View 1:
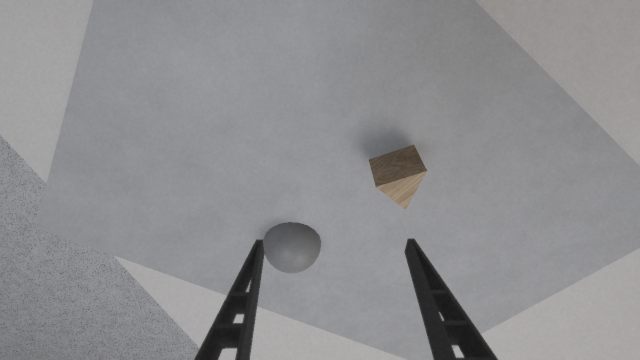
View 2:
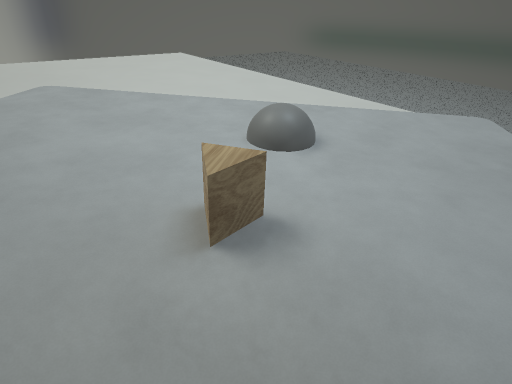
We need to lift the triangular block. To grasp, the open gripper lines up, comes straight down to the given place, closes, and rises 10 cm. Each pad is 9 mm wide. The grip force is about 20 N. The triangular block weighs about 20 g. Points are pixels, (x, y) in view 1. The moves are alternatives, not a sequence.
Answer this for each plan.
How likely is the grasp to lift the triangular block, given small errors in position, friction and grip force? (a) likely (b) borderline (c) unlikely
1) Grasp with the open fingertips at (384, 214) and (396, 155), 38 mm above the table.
b
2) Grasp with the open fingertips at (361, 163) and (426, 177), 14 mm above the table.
a
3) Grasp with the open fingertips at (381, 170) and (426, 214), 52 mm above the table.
c
